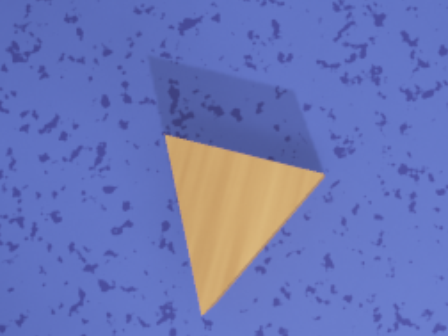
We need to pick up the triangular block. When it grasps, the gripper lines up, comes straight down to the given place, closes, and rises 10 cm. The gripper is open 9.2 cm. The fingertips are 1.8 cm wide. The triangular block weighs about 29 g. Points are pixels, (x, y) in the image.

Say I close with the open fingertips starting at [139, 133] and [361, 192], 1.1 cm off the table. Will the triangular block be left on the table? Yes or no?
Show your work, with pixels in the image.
Way in: clear.
The fingers overlap it by 1.4 cm from their tips.
Width at the pads: 6.1 cm
Once gripped, the pads press on it head-on.
Weight: about 29 g
Center of mass: [235, 206], 1.8 cm horizontally from the middle of where it's gripped
The pads can hold that.
Answer: No
